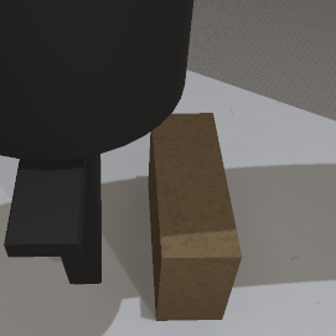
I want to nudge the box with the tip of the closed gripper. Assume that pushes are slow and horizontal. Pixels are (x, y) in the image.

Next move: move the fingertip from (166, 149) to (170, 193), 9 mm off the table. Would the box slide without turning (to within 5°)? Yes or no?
Yes
